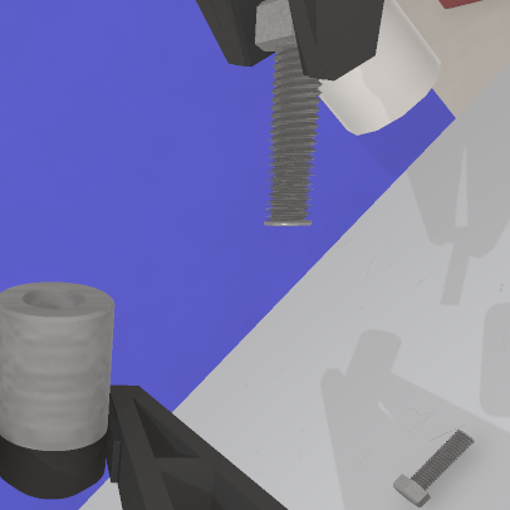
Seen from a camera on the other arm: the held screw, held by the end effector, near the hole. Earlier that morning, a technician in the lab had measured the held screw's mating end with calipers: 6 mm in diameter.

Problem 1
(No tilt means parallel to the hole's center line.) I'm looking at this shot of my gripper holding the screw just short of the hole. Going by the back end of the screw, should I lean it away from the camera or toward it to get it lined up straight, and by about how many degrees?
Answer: Toward the camera, 10°
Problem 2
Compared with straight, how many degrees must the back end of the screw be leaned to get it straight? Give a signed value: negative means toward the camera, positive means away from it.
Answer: -10°
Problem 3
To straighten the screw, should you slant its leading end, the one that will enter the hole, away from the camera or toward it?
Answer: away
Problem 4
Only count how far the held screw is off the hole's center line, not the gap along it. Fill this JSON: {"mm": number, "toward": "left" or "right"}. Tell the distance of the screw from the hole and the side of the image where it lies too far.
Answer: {"mm": 26.7, "toward": "right"}
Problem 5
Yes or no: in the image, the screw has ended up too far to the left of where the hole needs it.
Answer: No
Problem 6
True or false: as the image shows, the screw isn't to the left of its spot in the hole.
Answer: True
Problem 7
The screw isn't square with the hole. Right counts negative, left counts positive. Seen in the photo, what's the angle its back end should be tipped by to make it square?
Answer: -3°
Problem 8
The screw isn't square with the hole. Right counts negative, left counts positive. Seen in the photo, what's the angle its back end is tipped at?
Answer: 3°
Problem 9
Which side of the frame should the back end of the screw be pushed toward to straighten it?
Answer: Right
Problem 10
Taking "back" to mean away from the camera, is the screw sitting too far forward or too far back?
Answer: too far back
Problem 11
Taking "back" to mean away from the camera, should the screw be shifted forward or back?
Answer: forward
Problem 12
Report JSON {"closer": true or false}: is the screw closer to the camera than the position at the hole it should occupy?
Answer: {"closer": false}
